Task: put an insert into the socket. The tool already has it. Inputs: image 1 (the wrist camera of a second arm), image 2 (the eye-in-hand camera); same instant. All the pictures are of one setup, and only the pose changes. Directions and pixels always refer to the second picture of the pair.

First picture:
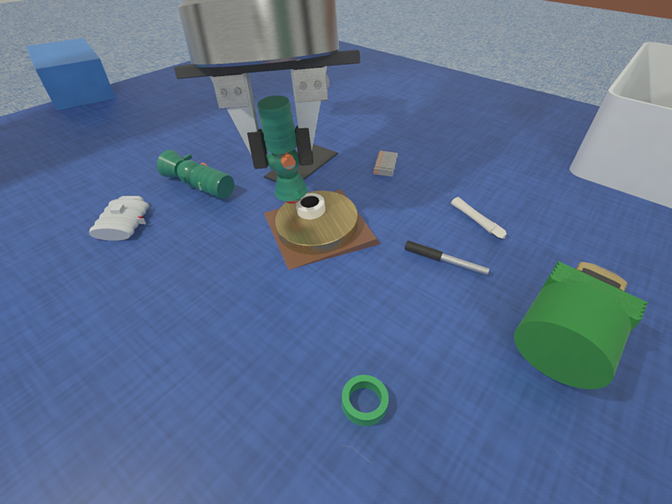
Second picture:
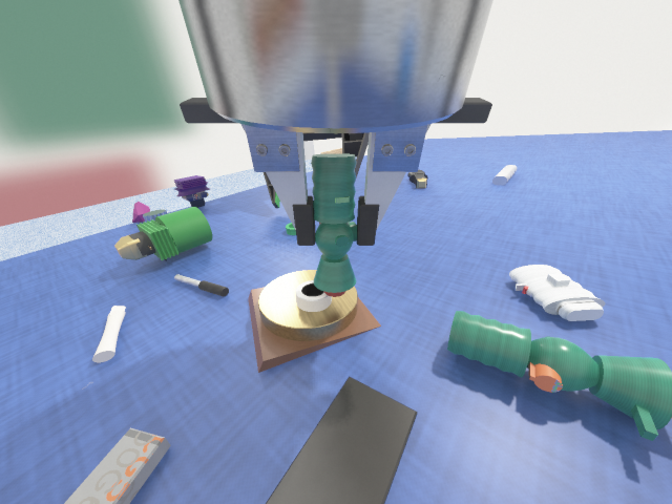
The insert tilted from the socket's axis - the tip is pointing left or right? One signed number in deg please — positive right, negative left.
0

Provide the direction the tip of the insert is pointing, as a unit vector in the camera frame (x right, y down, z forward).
[0.01, 0.90, 0.43]

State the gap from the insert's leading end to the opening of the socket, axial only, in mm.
1

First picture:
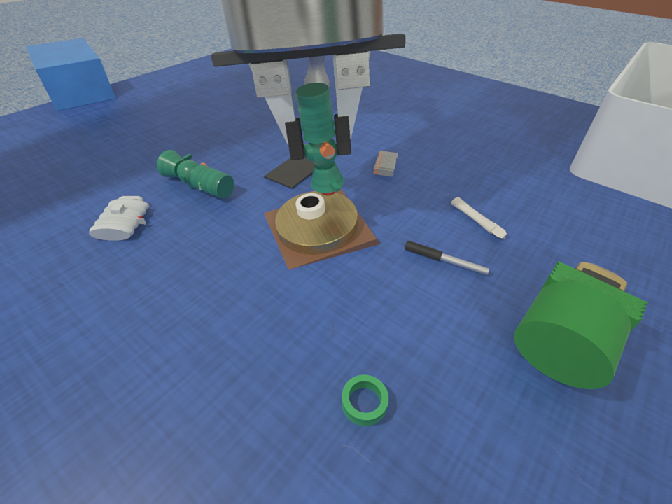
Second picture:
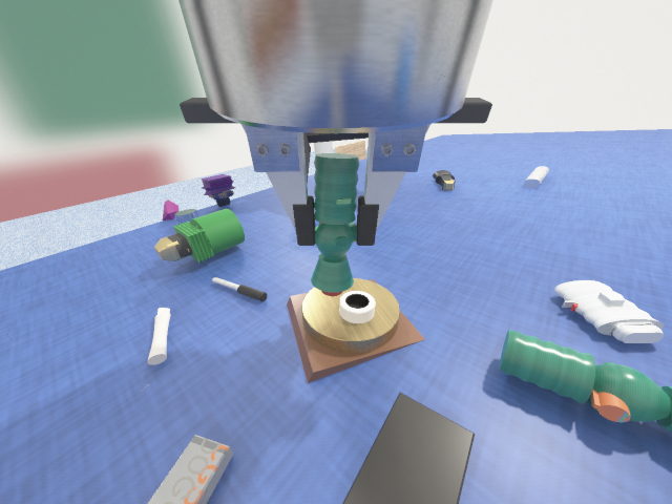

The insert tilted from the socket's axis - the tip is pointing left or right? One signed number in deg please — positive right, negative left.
-2

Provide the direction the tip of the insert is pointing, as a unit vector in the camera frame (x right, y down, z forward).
[-0.04, 0.89, 0.45]

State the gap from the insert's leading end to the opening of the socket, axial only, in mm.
7

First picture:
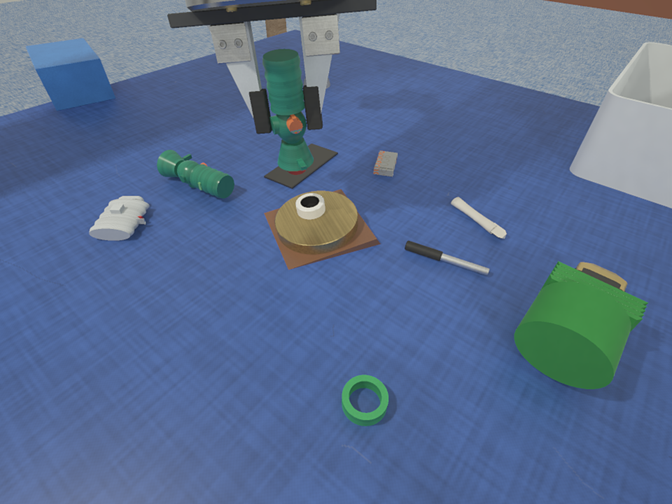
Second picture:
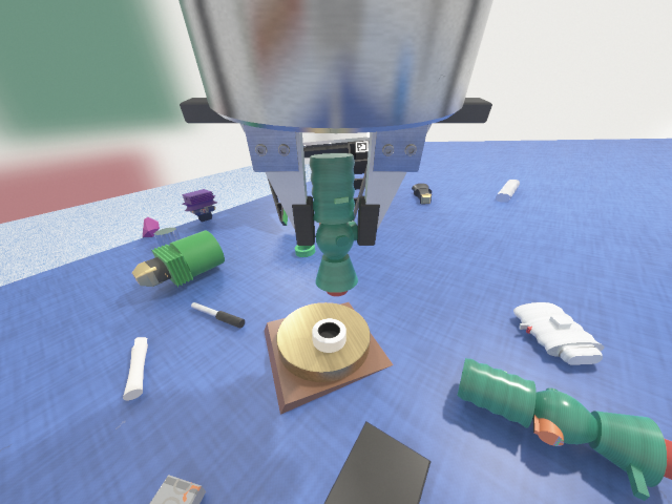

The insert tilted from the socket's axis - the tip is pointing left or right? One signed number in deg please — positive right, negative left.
2

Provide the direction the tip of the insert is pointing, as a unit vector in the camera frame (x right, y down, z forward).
[0.04, 0.90, 0.44]

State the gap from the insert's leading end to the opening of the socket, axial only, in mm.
26
